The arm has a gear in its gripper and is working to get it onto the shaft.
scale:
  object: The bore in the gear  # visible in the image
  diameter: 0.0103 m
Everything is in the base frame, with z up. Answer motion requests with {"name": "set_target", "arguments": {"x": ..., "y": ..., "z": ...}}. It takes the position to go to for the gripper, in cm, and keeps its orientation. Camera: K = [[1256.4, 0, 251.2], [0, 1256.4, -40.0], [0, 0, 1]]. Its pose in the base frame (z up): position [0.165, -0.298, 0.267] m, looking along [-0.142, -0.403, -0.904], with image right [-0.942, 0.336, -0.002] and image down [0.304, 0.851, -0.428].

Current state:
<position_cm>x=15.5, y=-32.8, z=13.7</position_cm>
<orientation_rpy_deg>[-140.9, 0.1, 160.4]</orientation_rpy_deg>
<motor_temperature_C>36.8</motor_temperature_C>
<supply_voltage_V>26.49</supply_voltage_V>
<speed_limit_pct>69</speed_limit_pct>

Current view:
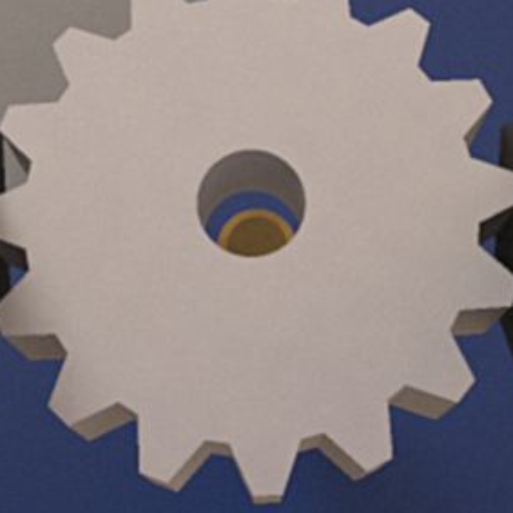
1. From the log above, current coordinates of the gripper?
x=15.5, y=-32.8, z=13.7
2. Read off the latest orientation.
[-140.9, 0.1, 160.4]
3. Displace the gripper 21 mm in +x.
{"name": "set_target", "arguments": {"x": 17.6, "y": -32.8, "z": 13.7}}
